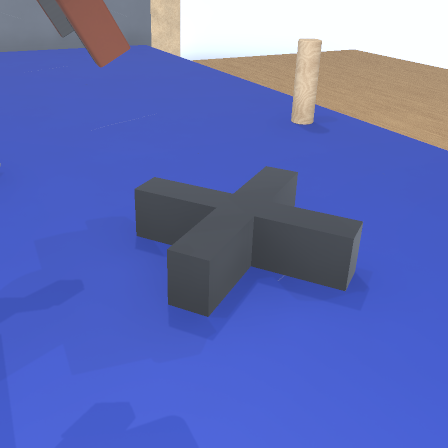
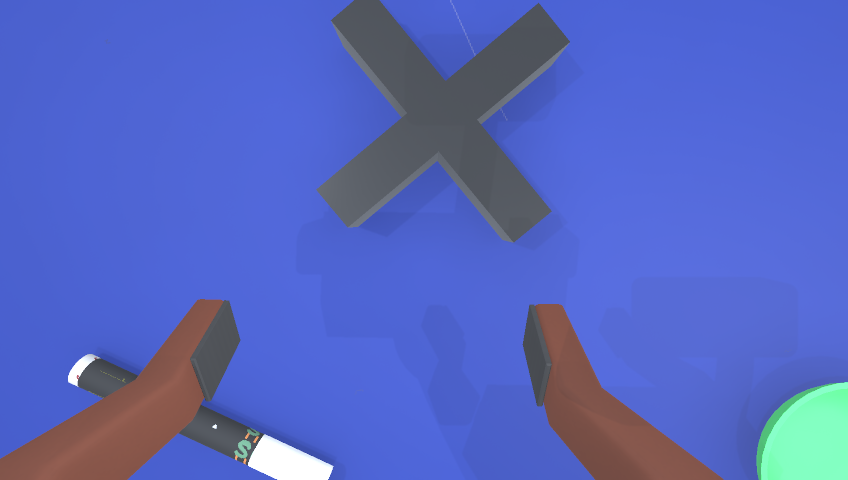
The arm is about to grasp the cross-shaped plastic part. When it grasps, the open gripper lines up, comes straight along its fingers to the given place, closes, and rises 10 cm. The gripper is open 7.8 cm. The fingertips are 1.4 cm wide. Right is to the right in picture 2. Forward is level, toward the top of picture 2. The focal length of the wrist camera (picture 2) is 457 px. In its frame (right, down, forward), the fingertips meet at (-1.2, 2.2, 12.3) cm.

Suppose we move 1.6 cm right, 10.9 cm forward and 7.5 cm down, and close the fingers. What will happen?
The fingers miss it, and close on air.

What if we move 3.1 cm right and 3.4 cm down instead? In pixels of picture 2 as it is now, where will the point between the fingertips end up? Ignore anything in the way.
(482, 300)

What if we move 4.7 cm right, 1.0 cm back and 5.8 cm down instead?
(514, 314)
